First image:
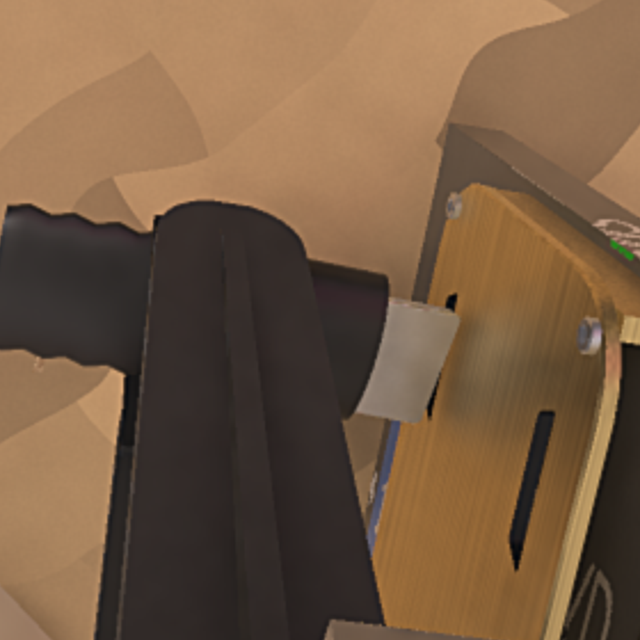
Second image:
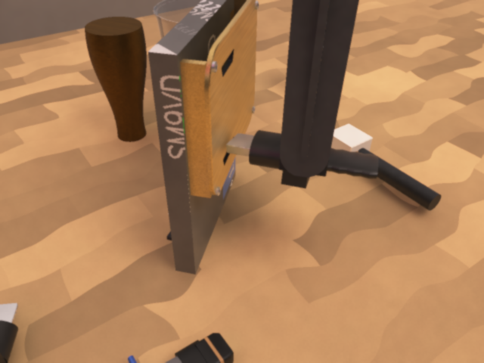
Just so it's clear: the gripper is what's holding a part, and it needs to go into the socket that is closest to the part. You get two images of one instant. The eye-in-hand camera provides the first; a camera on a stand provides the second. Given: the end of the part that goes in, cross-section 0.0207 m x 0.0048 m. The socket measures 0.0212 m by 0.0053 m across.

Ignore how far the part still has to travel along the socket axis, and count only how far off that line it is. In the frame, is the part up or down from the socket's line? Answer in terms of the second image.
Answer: It's up from the line in the frame.
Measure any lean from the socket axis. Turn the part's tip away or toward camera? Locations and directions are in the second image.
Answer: toward
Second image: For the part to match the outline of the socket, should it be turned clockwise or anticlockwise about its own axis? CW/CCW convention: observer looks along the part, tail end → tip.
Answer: anticlockwise
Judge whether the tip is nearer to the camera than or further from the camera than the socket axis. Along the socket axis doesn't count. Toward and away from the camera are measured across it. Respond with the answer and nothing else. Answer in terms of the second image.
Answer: nearer
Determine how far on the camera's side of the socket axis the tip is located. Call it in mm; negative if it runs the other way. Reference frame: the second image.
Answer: +3
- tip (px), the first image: [437, 363]
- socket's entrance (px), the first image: [439, 353]
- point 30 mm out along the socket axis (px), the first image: [252, 325]
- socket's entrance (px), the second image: [228, 151]
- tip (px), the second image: [232, 143]
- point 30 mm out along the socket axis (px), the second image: [289, 160]
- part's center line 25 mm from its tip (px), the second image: [282, 151]
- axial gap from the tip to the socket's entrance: 2 mm
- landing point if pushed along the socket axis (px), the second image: [228, 142]
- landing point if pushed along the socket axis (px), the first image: [448, 364]
